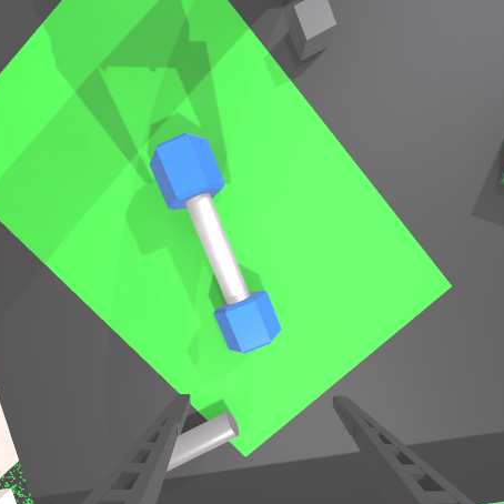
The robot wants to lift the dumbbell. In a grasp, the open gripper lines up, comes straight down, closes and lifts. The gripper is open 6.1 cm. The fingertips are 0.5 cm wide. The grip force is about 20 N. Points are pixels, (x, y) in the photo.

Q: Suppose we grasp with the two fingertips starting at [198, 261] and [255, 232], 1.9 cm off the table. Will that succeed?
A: Yes
